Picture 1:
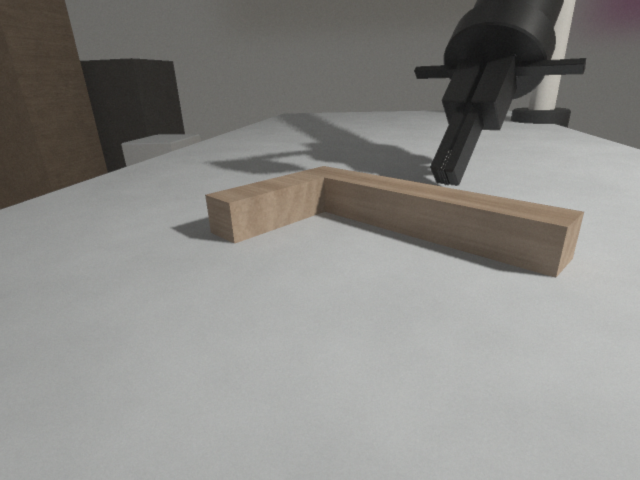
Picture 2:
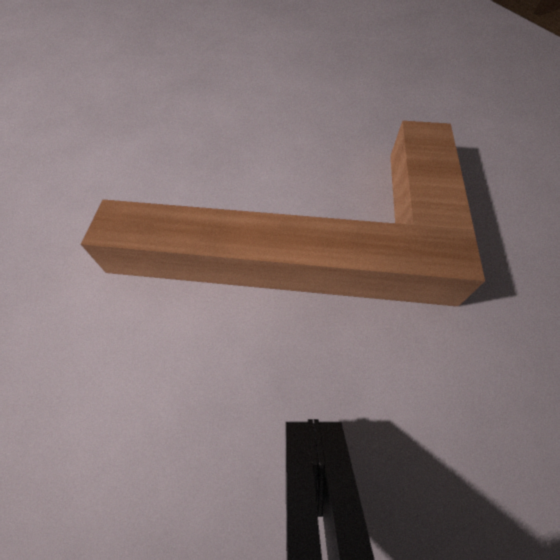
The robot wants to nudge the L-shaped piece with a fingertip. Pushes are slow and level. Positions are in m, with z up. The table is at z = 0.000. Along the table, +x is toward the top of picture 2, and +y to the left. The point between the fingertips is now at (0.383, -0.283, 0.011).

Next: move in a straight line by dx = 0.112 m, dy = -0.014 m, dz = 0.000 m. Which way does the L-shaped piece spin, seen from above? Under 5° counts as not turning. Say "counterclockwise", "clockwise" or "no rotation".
no rotation

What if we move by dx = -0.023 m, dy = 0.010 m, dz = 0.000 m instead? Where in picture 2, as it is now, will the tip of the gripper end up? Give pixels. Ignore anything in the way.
(281, 527)

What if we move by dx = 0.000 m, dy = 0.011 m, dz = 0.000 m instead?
(279, 443)

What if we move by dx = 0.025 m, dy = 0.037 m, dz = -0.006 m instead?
(211, 373)
